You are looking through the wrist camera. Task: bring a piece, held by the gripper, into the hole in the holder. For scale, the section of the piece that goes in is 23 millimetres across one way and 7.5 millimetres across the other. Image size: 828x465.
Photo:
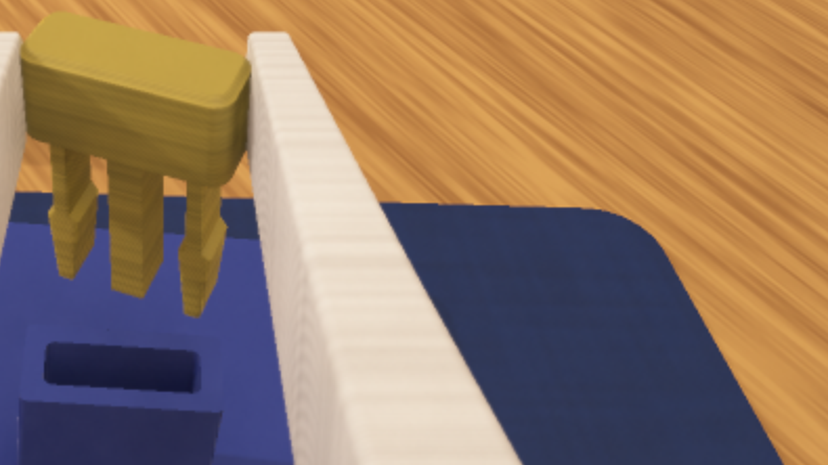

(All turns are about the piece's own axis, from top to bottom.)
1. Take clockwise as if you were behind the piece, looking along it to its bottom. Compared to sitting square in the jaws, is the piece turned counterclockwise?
no
